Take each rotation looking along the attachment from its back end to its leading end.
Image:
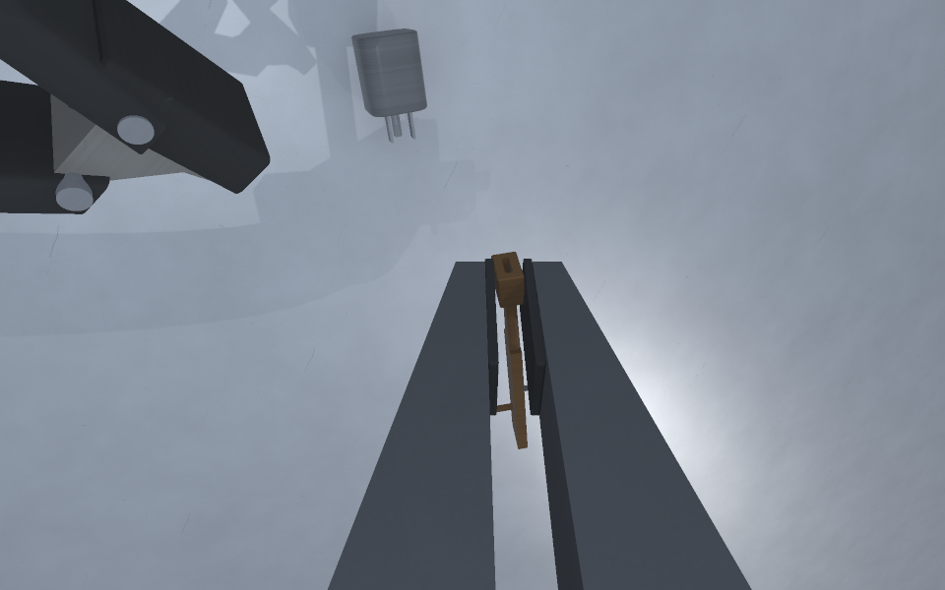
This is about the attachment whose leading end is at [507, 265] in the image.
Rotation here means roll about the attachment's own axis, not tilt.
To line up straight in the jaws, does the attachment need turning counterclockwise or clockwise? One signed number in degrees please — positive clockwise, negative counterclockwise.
-8
